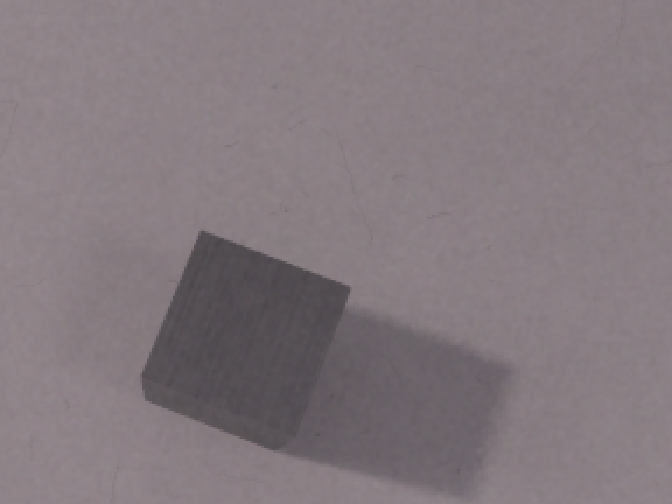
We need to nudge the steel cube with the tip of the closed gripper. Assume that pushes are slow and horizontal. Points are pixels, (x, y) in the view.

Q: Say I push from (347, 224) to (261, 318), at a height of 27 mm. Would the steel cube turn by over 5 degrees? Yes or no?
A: No
